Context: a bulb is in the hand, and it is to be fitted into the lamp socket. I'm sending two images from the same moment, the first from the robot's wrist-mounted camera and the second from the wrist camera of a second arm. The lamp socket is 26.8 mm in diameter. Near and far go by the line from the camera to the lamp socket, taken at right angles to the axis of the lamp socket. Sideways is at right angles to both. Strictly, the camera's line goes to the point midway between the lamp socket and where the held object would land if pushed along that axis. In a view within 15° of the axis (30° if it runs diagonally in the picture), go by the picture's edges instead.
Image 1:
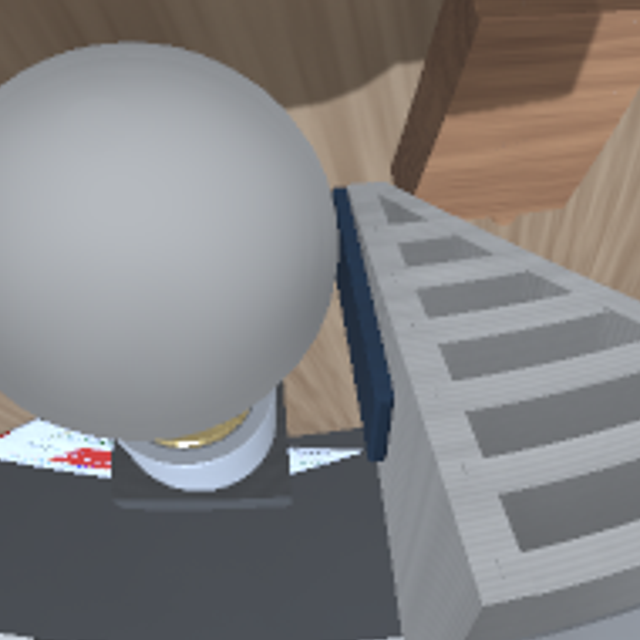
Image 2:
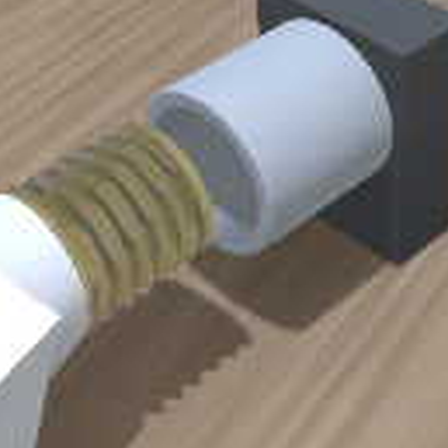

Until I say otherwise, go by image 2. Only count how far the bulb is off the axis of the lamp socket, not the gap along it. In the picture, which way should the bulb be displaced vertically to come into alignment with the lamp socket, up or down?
Down

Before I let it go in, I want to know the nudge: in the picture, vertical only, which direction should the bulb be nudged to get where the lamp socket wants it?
Down

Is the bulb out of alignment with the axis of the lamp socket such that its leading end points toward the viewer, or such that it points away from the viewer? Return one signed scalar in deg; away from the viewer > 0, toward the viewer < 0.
0
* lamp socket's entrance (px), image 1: (184, 382)
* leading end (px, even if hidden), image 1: (183, 380)
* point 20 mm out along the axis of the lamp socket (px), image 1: (171, 348)
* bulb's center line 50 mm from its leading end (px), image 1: (139, 260)
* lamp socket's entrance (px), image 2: (205, 174)
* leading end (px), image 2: (167, 186)
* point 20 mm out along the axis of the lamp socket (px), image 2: (111, 233)
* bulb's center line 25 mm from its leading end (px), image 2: (41, 263)
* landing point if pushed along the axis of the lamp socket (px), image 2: (202, 164)
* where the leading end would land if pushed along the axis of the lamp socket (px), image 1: (188, 392)

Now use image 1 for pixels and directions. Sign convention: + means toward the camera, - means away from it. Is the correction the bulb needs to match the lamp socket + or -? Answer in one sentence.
The correction is -.
